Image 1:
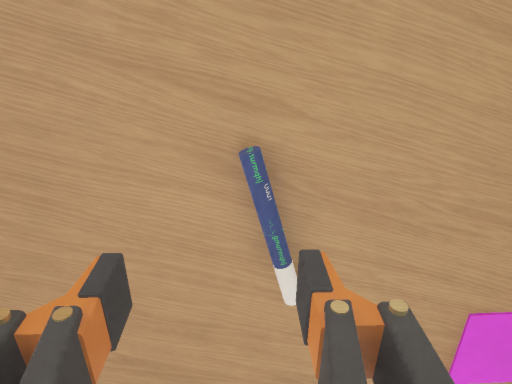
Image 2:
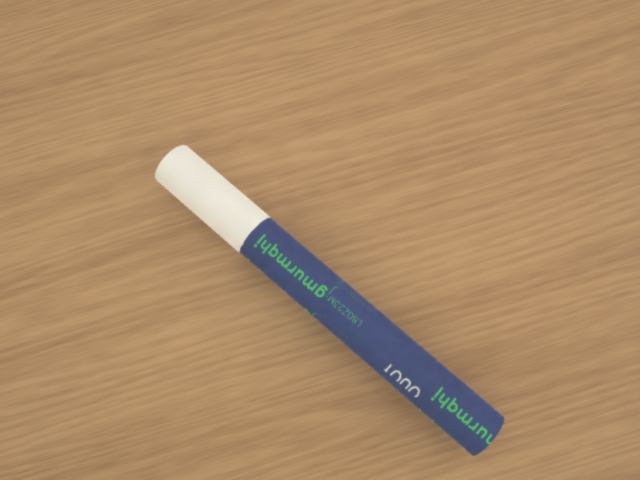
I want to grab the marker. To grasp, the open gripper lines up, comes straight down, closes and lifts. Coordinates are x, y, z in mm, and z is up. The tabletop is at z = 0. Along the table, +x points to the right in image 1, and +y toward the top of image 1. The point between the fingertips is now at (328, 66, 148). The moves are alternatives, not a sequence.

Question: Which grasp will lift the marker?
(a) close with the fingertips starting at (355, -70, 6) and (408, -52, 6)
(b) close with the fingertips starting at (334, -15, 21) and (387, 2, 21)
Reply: (a)

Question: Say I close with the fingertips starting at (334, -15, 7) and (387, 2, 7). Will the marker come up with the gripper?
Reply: Yes

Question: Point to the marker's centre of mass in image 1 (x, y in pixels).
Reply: (273, 233)

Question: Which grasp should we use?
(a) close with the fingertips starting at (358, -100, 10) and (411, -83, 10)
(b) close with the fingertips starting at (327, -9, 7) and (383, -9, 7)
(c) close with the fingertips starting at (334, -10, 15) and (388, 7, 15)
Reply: (b)

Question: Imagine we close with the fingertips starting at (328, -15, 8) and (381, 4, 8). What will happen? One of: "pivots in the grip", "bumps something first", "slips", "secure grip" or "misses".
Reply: secure grip

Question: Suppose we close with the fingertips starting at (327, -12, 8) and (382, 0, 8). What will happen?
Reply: It's held firmly, and lifts cleanly.

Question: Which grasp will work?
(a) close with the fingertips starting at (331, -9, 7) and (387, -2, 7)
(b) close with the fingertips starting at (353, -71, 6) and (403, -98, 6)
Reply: (a)

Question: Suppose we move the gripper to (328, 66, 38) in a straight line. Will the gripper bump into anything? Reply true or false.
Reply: false

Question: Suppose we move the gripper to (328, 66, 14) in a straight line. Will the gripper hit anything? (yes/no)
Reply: no
